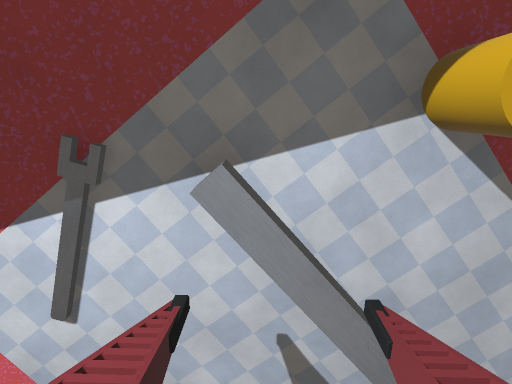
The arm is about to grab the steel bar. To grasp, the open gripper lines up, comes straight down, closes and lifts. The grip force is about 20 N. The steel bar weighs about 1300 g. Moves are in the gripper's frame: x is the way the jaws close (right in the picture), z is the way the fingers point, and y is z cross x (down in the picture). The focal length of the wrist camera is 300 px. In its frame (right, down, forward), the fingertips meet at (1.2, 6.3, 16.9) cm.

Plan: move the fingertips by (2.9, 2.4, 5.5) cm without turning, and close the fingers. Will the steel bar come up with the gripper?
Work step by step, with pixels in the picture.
Open fingertips: (245, 286) and (375, 289)
Their height above the table: 2.1 cm
Way in: clear.
The fingers overlap it by 0.4 cm from their tips.
They meet a corner or a slope.
That's too steep for friction to hold.
Answer: No

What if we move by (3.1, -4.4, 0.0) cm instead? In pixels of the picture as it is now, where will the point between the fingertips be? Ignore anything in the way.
(338, 233)

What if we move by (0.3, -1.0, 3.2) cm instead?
(279, 260)

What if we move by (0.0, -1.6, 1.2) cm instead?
(276, 267)

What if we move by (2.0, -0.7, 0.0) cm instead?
(313, 294)
